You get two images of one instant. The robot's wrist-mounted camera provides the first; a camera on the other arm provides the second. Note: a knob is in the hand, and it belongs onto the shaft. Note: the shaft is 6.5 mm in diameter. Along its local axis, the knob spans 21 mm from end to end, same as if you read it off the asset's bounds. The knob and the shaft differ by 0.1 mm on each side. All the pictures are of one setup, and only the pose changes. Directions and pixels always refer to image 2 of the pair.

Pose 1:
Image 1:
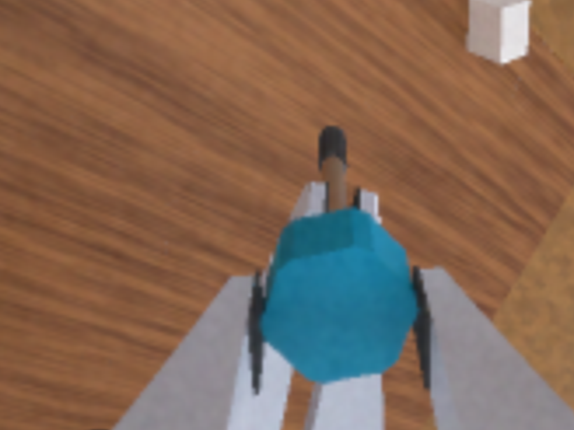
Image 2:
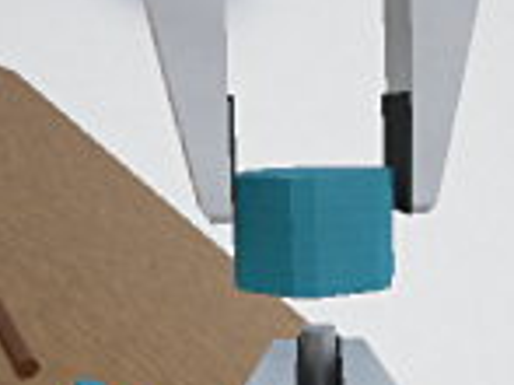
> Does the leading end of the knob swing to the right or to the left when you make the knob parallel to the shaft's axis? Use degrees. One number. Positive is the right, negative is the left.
0

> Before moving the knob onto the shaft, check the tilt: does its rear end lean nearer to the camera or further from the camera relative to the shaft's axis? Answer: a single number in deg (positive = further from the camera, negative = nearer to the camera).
0

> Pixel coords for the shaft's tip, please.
(318, 327)

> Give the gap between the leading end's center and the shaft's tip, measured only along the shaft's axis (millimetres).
8.9 mm

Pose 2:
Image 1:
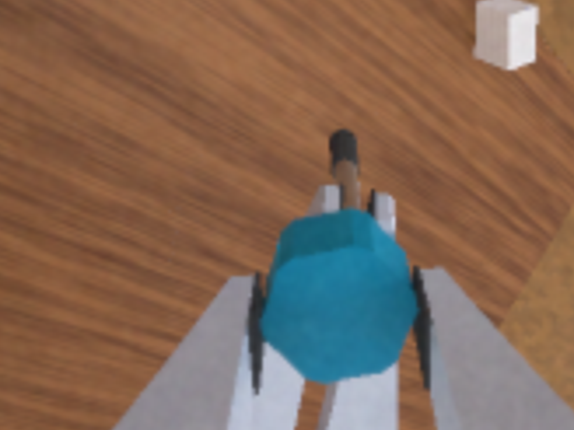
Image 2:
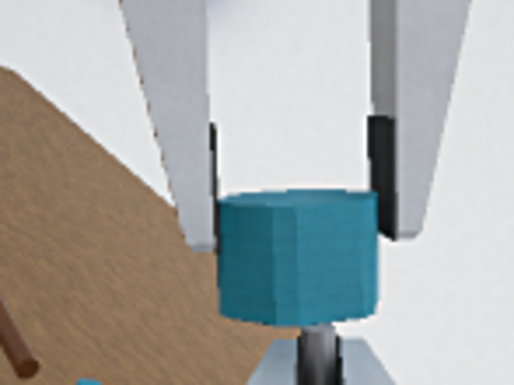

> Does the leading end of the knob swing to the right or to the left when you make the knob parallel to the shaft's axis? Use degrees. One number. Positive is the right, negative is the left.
0

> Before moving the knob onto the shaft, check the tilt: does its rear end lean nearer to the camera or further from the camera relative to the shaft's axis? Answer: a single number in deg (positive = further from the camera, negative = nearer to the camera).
0

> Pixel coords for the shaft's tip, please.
(318, 327)

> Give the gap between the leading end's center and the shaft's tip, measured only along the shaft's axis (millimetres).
4.5 mm

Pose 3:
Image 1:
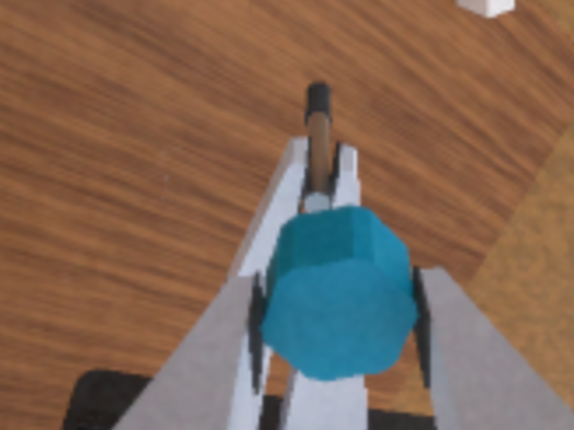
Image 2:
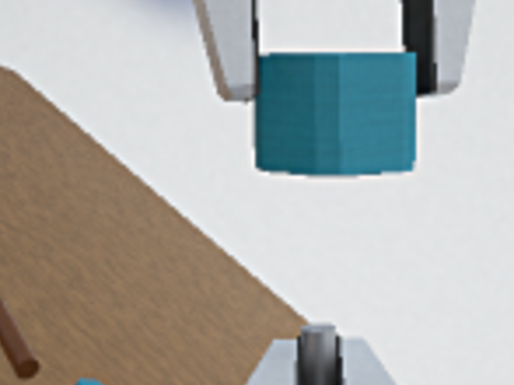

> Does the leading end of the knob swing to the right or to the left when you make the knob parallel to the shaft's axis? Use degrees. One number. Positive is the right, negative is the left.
1

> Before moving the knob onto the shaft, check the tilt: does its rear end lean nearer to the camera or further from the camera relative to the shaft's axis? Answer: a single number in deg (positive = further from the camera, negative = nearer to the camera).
-4

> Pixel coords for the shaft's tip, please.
(318, 327)

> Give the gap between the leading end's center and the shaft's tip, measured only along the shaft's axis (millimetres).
30.7 mm

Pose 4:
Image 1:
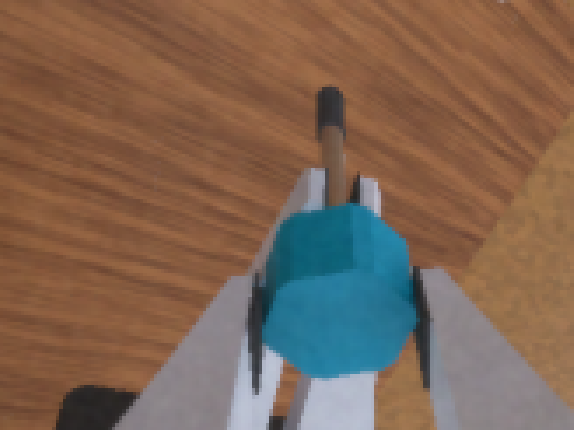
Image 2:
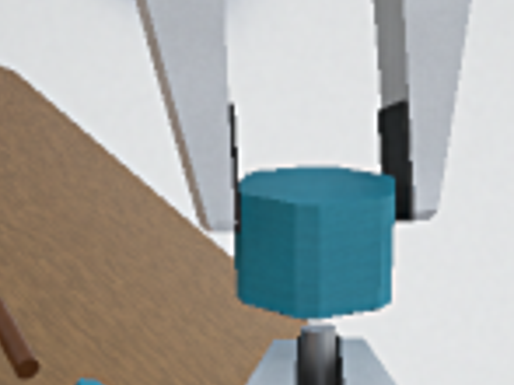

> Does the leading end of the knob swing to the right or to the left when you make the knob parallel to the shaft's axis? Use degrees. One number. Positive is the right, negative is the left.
2

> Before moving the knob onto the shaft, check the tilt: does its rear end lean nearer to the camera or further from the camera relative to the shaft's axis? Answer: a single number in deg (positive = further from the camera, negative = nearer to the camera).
-9

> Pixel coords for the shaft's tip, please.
(318, 327)

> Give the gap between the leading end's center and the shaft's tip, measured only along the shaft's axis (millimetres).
7.0 mm

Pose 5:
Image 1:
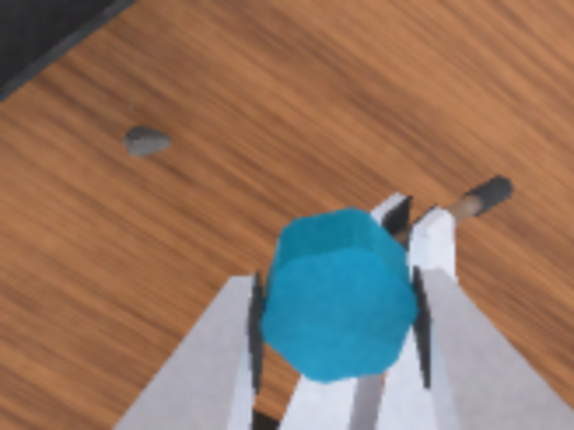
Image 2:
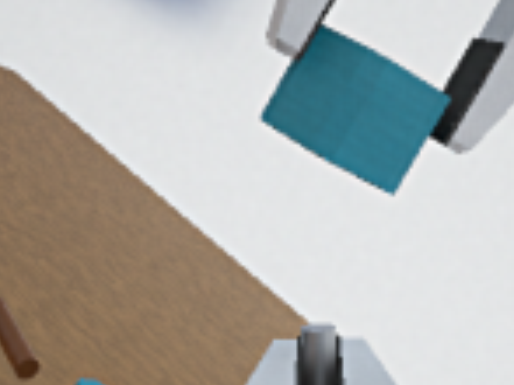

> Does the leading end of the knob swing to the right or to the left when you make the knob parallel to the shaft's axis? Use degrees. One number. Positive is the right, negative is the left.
31

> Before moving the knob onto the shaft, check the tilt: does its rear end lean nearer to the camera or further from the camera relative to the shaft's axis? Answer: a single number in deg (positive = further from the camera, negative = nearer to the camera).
-2

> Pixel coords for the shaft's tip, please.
(318, 327)

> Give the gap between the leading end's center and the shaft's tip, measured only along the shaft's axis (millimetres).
32.1 mm
